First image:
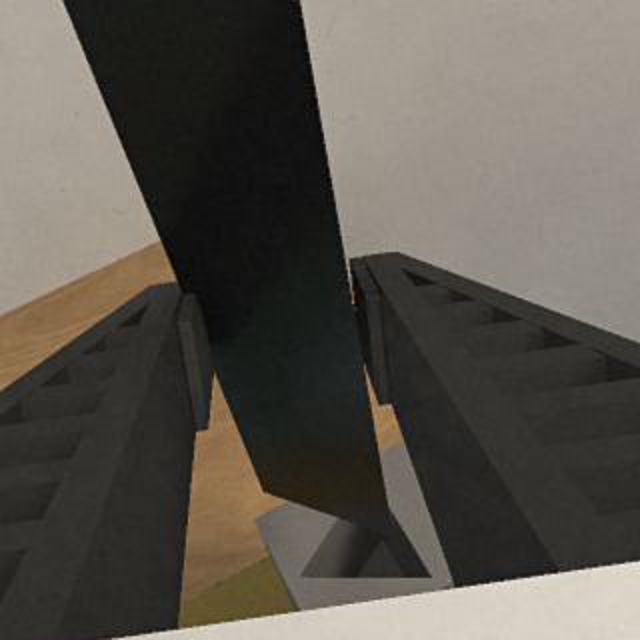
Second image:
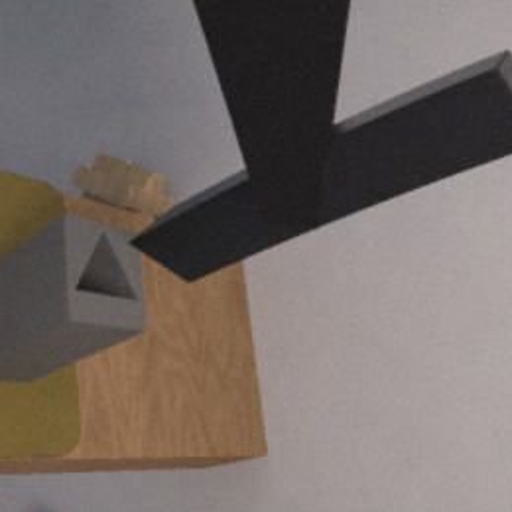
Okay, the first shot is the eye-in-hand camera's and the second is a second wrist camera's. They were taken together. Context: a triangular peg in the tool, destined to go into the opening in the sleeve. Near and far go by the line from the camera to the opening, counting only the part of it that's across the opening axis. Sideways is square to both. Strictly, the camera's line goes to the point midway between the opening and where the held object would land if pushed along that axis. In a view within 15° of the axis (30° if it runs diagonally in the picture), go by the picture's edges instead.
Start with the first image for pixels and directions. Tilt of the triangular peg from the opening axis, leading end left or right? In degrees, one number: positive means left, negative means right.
0
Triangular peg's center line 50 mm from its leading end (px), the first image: (297, 297)
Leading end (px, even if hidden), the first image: (343, 480)
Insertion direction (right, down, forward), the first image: [0.13, 0.57, 0.81]
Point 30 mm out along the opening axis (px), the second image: (178, 235)
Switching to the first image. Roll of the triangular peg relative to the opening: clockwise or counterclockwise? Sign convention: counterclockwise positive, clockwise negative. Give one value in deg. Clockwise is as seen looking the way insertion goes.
-20
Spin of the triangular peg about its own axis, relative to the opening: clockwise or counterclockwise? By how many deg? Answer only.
Clockwise, 20 deg
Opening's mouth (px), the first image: (365, 540)
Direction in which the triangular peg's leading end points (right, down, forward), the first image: [0.13, 0.57, 0.81]
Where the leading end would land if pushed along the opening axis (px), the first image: (357, 534)
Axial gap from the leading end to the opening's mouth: 21.7 mm
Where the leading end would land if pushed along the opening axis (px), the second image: (111, 271)
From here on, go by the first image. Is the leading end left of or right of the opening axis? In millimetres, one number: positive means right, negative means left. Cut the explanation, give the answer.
-1.2
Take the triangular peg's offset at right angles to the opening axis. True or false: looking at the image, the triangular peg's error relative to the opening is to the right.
False
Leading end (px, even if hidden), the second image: (161, 245)
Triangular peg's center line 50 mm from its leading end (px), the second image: (311, 171)
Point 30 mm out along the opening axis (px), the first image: (347, 463)
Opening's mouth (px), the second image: (106, 273)
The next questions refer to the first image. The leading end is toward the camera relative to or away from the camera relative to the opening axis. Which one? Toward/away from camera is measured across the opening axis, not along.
Away
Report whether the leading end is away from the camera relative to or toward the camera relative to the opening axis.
Away
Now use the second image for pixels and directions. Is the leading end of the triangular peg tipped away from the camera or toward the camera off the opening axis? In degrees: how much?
0 deg
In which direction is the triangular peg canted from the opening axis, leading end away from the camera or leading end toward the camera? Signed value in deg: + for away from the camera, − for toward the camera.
0
